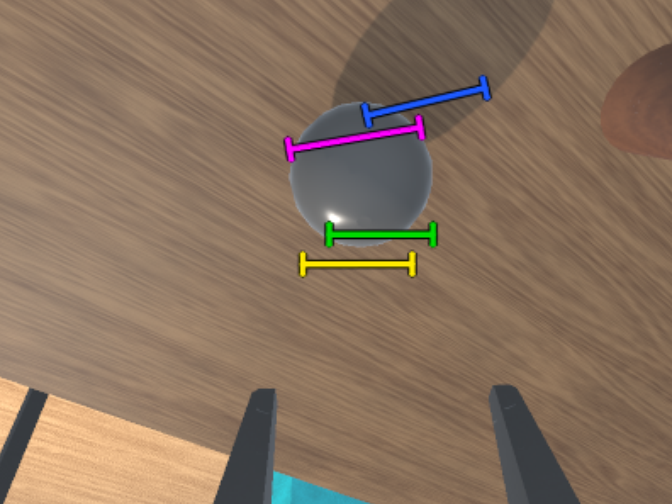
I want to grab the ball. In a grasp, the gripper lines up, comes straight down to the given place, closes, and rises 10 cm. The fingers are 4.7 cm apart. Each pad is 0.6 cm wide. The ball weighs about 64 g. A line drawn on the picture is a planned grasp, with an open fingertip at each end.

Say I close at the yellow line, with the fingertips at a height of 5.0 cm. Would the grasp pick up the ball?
No.
